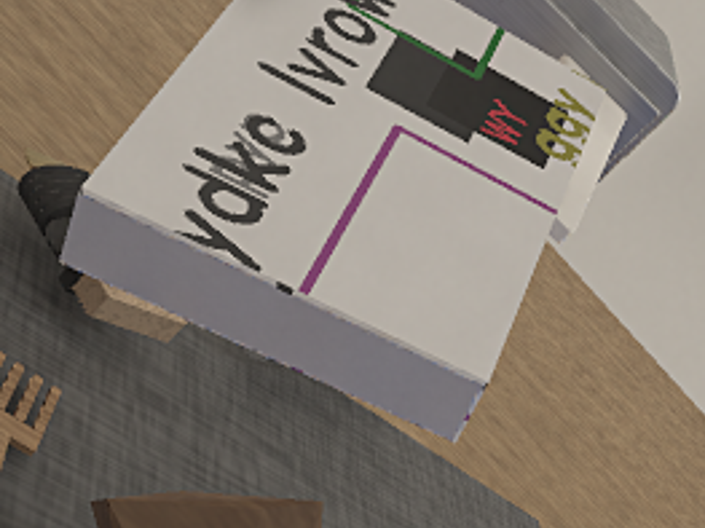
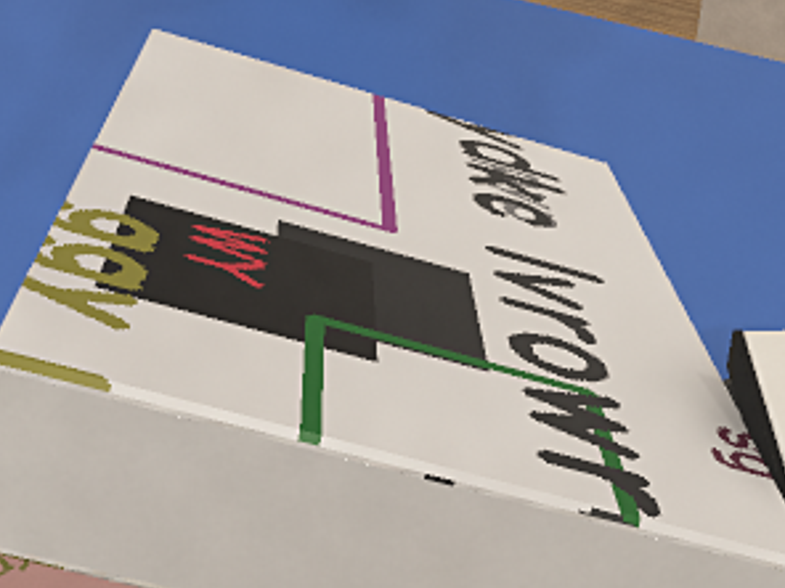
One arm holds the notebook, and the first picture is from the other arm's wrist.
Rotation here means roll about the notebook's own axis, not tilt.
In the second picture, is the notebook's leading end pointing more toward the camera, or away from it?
away

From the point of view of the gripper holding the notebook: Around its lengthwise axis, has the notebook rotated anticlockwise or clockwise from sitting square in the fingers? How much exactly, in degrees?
18.3° clockwise

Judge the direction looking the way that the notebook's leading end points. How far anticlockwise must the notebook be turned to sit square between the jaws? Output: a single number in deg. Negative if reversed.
18.3

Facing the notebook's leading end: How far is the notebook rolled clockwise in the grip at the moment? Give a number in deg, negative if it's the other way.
-18.3
